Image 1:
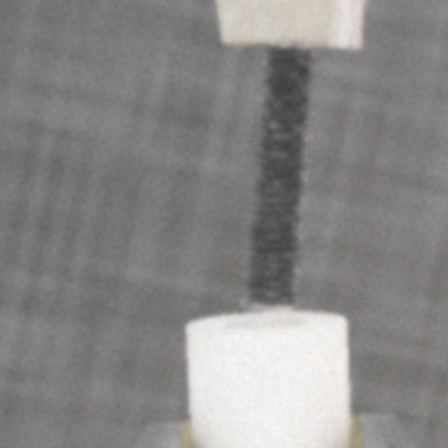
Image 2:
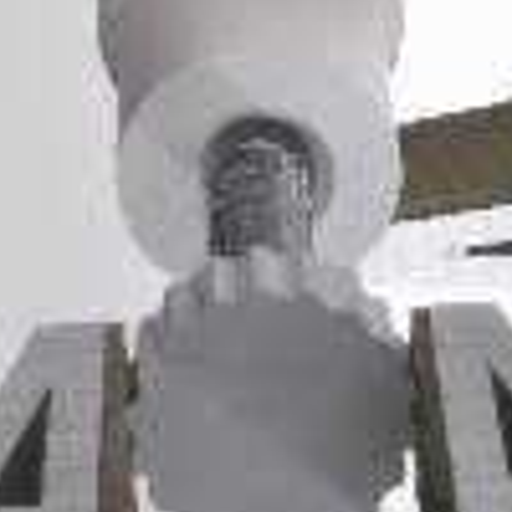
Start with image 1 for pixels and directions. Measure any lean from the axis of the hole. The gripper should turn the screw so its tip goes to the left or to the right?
So the tip goes to the right.
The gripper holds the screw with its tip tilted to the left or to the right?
The tip is tilted to the left.
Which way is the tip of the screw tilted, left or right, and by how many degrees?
Left, 7 degrees
